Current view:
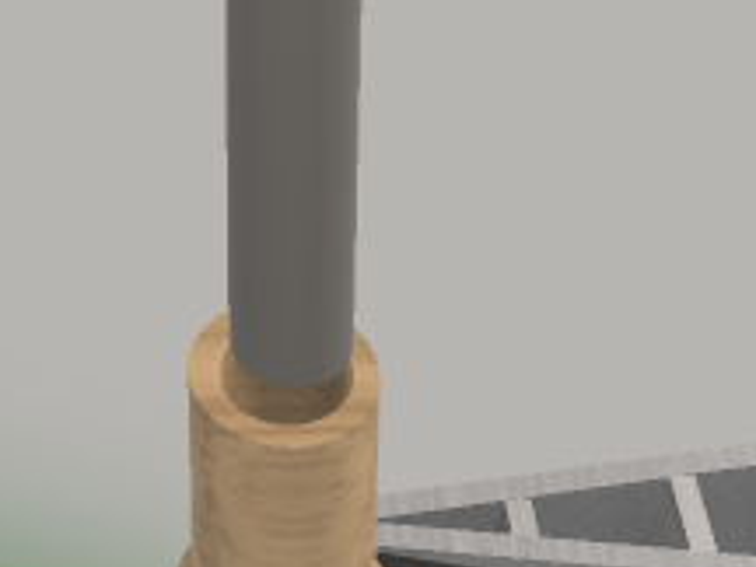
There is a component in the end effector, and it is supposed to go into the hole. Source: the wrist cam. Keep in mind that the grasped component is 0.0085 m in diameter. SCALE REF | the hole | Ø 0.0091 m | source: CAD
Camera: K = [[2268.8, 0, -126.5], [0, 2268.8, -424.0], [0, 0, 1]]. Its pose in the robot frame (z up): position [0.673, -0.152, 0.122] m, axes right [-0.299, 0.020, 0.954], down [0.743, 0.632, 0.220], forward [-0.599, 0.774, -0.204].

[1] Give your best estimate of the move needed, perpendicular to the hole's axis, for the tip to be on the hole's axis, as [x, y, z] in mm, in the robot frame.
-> [-3.2, 1.4, -0.9]

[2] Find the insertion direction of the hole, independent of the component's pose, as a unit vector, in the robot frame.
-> [0.36, 0.92, 0.18]

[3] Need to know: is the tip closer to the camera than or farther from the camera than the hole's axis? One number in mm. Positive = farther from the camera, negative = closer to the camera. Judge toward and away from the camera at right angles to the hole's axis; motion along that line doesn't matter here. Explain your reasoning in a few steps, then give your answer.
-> Tip at (290, 339), hole at (283, 371)
Gap along the axis ≈ 6.9 mm
Pushed straight in, it lands at (290, 411)
Its miss has a component of 39.7 px closer to the camera
Scale that way ≈ 10.97 px/mm
Offset = 39.7 / 10.97 = 3.6 mm
So: -3.6

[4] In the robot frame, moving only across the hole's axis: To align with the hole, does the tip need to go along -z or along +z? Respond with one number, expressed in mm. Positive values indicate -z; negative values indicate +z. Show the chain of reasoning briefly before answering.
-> Move right ≈ -0.5 mm, along [-0.18, -0.12, 0.98]
Move farther from the camera ≈ 3.6 mm, along [-0.92, 0.38, -0.12]
z: -0.5 × 0.98 + 3.6 × -0.12 = -0.9 mm
So: 0.9

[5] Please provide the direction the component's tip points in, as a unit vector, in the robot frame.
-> [0.36, 0.92, 0.18]

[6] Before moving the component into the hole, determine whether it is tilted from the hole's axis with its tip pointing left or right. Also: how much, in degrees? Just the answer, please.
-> 0°
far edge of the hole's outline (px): (283, 323)
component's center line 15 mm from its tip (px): (291, 172)
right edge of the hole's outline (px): (348, 375)
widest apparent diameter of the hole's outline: 129 px
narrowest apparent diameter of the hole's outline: 97 px
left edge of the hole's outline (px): (219, 366)
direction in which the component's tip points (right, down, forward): [0.08, 0.89, 0.46]
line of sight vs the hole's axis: 43°
